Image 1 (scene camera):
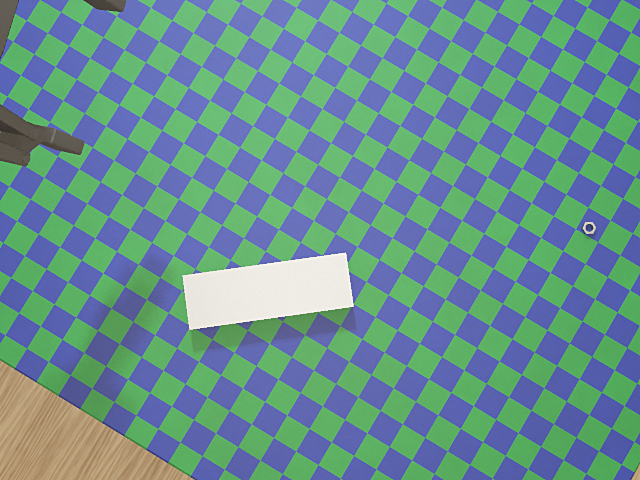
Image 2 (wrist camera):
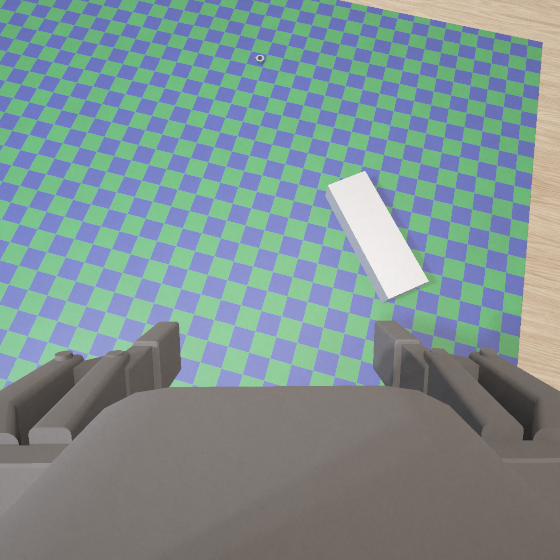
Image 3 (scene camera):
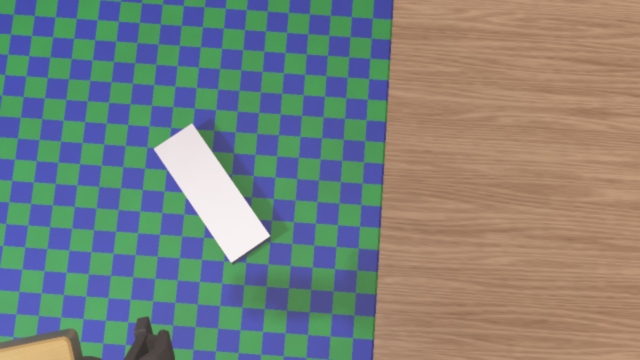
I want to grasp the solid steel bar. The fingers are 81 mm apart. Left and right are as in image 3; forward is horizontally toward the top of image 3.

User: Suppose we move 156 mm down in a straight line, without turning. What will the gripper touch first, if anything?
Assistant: Nothing
